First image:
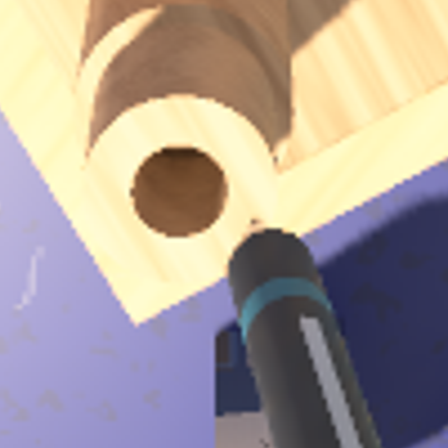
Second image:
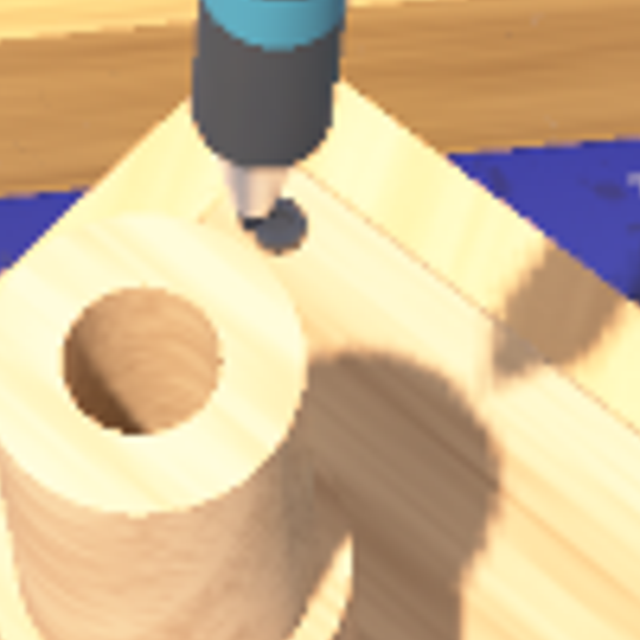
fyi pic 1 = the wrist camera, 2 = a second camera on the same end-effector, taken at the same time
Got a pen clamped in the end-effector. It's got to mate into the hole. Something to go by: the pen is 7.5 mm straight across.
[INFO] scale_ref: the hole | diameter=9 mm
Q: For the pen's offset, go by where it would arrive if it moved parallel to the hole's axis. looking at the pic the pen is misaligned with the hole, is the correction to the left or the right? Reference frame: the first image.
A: to the left
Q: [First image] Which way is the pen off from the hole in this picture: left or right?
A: right
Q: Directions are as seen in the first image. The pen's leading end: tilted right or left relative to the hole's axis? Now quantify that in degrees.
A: left, 6°
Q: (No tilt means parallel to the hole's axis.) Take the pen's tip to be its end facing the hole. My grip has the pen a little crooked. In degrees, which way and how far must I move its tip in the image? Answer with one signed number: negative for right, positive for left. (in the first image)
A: -6°
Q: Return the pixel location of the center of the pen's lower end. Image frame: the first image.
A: [254, 221]
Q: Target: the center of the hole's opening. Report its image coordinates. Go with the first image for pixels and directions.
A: [179, 191]
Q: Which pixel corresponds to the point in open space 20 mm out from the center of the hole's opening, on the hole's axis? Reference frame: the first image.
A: [175, 269]
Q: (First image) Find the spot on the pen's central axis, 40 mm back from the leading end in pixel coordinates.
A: [313, 405]
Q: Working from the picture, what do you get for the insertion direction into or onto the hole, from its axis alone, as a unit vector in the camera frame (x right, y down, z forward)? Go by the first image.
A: [0.10, -0.49, 0.87]
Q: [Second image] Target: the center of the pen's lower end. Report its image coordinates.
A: [248, 228]
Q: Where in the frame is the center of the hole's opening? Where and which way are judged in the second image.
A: [141, 359]
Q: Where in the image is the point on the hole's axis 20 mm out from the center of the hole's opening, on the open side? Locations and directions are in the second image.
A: [117, 169]
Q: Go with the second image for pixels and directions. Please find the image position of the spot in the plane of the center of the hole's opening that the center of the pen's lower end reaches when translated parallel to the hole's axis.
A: [256, 317]
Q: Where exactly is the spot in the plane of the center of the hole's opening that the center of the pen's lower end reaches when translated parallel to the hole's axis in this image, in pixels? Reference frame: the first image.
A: [254, 186]
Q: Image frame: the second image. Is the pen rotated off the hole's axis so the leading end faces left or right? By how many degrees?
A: left, 6°
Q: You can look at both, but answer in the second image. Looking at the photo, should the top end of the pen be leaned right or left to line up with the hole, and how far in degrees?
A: Left, 6°
